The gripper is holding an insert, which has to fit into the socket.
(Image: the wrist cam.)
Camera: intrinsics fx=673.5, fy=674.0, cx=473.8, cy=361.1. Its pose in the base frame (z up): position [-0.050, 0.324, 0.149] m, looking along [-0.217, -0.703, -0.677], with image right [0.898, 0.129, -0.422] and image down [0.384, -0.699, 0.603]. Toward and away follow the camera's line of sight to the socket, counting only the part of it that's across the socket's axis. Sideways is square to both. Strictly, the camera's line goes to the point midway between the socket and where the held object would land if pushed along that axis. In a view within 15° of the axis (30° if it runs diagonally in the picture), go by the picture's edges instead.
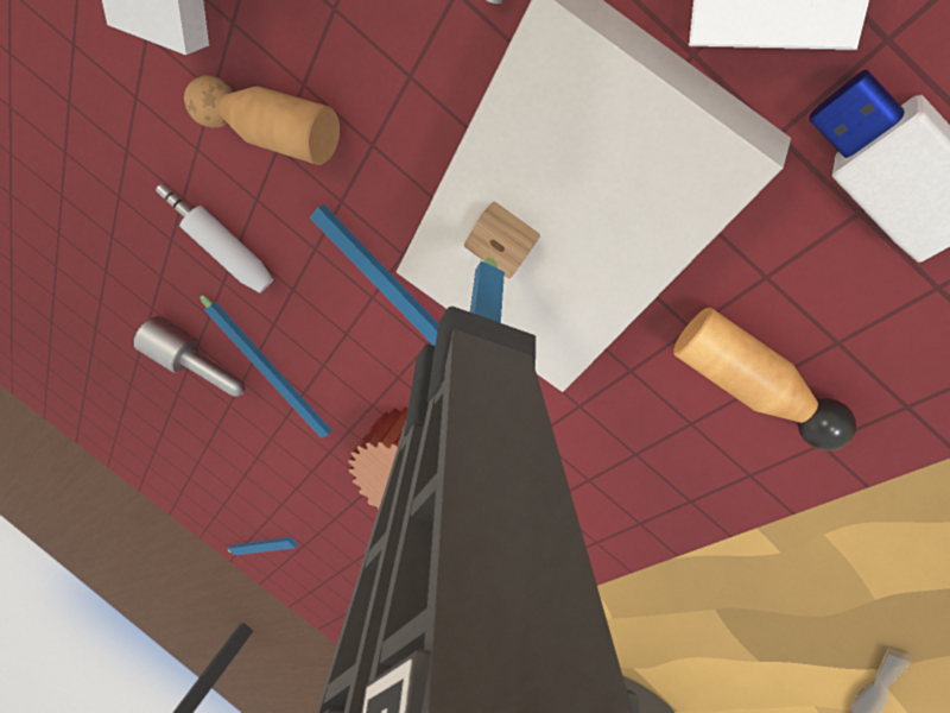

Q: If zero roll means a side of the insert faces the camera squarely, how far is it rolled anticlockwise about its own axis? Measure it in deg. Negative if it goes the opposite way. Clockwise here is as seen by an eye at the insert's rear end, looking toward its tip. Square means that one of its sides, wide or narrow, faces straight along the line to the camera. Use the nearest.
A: -23

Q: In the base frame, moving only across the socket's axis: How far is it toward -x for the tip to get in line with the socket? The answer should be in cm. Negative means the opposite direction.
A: 0.16

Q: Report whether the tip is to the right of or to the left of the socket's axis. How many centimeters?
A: right, 0.08 cm

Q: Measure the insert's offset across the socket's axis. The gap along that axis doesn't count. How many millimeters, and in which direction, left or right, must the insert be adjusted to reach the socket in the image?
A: 0.8 mm, left

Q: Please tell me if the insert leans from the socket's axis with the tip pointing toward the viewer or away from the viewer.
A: away

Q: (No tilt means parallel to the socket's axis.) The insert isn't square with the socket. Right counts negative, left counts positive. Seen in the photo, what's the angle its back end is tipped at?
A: -17°

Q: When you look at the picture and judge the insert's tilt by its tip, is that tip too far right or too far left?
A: The tip is too far left.

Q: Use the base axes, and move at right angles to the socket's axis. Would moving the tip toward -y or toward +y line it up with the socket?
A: -y

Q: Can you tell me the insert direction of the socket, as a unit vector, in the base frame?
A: [0.00, 0.00, -1.00]

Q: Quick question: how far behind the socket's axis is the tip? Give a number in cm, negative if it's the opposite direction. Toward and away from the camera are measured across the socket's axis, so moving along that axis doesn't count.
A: -0.22

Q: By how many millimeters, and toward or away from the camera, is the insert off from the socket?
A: 2.2 mm toward the camera.

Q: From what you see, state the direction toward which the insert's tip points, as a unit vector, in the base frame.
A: [-0.35, -0.07, -0.94]
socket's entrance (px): (496, 246)
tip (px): (491, 259)
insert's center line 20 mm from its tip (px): (485, 311)
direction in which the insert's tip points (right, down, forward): [0.07, -0.65, 0.75]
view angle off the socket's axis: 39°
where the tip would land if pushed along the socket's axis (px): (504, 243)
